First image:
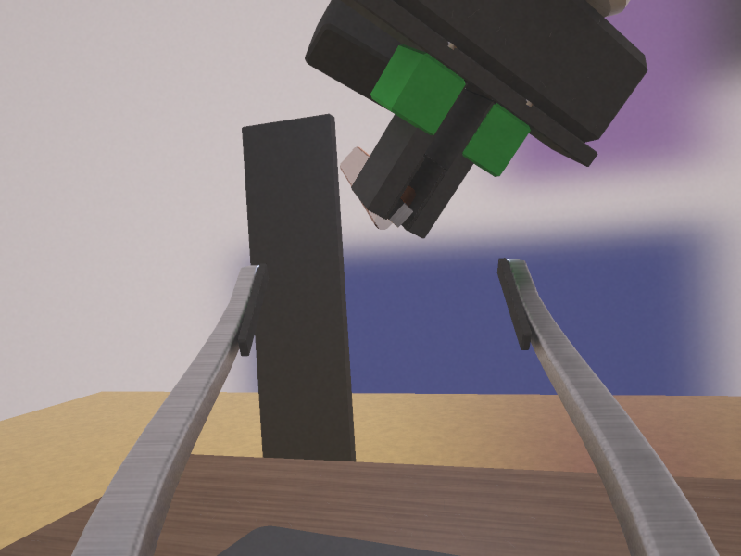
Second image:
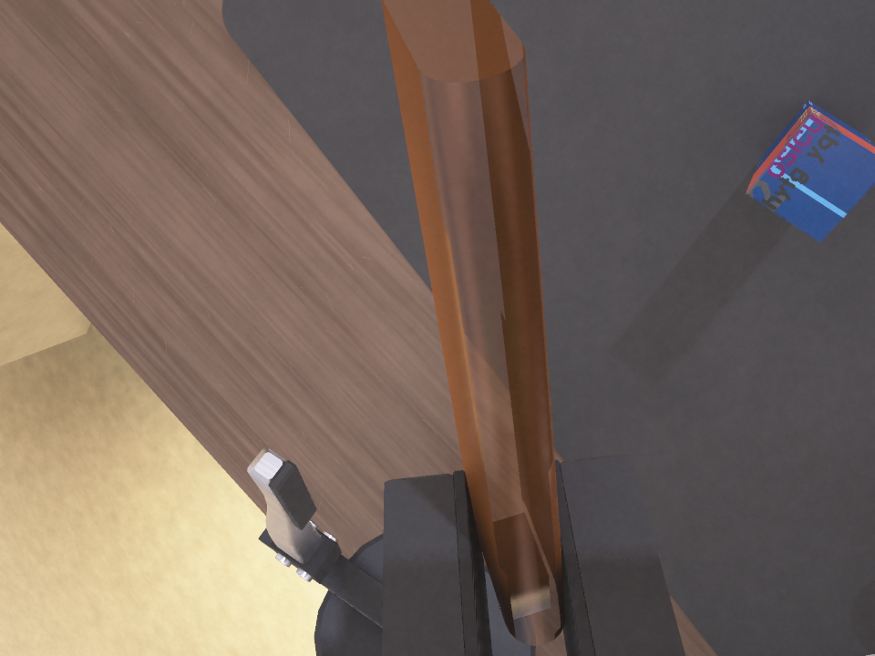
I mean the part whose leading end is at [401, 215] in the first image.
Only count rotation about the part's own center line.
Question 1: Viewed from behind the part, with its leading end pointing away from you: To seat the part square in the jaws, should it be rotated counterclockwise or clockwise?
Clockwise
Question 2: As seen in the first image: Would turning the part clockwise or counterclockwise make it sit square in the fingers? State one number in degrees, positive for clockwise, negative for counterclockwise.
-12
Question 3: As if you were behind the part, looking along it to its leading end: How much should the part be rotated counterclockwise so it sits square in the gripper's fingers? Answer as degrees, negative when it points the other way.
-12
